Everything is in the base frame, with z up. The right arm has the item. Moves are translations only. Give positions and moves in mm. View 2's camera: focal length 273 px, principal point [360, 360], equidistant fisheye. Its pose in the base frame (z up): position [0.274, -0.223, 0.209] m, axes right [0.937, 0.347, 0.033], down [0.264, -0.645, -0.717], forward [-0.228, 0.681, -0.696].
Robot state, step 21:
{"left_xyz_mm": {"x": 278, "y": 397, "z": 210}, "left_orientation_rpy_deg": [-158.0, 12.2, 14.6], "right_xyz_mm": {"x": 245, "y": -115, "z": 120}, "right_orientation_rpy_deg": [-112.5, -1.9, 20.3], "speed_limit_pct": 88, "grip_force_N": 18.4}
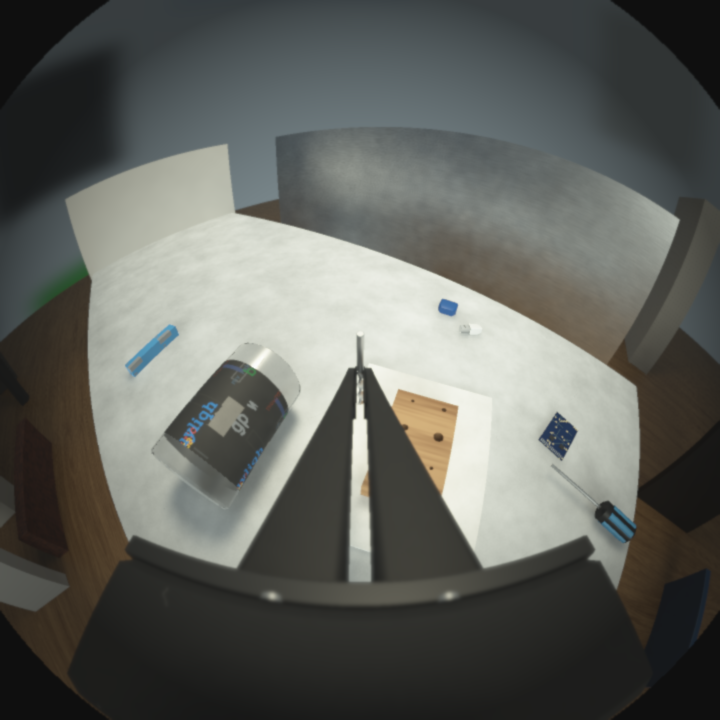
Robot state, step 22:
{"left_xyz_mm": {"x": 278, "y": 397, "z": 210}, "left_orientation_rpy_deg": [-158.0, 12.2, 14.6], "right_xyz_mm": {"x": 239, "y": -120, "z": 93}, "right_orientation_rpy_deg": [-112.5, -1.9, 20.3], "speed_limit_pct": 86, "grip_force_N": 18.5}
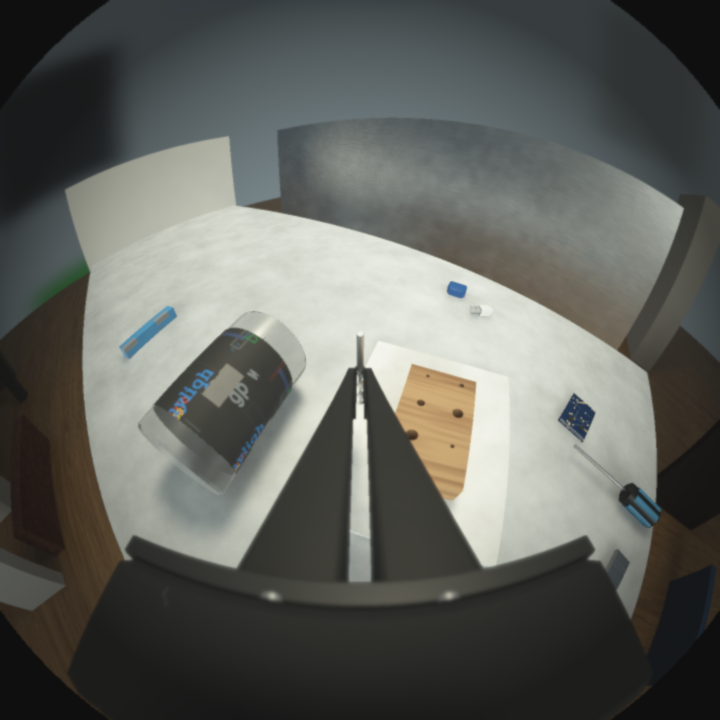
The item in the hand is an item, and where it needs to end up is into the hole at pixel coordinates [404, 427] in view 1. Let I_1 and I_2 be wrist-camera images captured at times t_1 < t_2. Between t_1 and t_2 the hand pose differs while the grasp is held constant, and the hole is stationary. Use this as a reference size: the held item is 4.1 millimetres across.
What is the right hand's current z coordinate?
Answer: 93 mm
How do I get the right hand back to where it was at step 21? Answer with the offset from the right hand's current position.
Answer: {"x": 6, "y": 5, "z": 27}
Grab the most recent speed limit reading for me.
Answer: 86%
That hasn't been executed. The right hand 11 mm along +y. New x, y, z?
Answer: {"x": 239, "y": -109, "z": 93}
